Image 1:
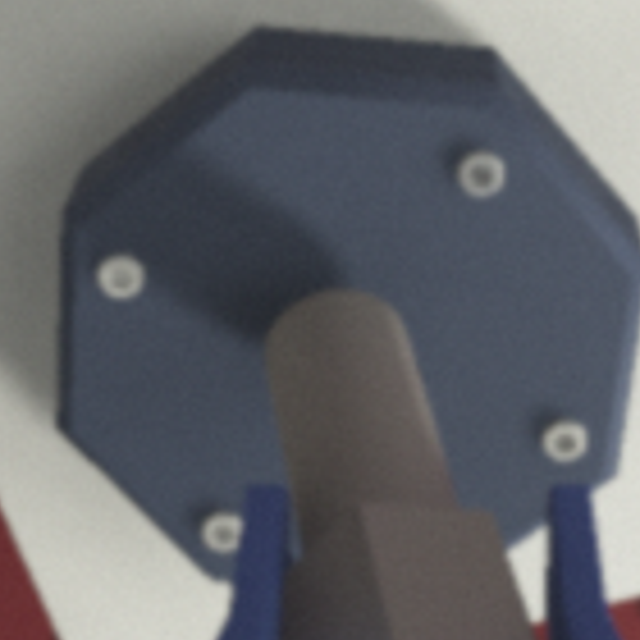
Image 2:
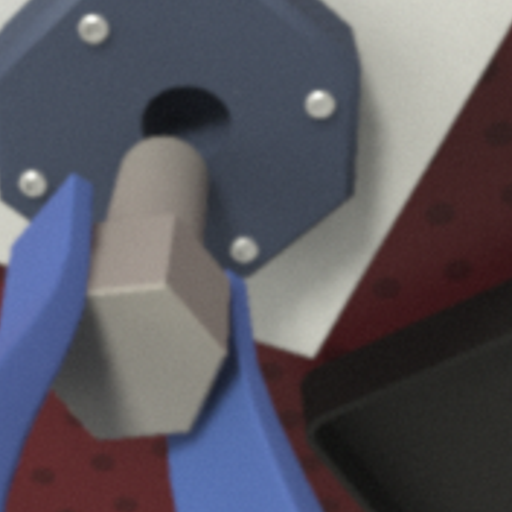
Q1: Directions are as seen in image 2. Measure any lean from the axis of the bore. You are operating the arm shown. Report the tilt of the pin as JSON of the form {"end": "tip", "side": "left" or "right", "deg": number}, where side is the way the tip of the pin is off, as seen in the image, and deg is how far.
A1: {"end": "tip", "side": "right", "deg": 3.1}
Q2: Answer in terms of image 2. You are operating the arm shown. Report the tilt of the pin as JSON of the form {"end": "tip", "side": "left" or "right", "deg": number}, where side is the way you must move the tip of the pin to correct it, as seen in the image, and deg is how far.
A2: {"end": "tip", "side": "left", "deg": 3.1}
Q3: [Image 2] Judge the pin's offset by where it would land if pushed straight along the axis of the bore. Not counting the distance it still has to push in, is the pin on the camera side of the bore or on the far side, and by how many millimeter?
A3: On the far side, 6.7 mm.
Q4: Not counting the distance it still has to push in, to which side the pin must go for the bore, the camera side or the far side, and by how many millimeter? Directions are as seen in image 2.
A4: To the camera side, 6.7 mm.
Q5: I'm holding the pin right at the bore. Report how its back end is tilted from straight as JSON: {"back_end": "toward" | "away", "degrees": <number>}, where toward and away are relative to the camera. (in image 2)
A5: {"back_end": "toward", "degrees": 13.2}
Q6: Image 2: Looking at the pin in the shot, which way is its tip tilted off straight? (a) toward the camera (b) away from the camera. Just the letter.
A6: b
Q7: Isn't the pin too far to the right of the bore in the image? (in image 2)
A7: No
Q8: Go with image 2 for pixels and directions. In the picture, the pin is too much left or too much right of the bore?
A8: Too much left
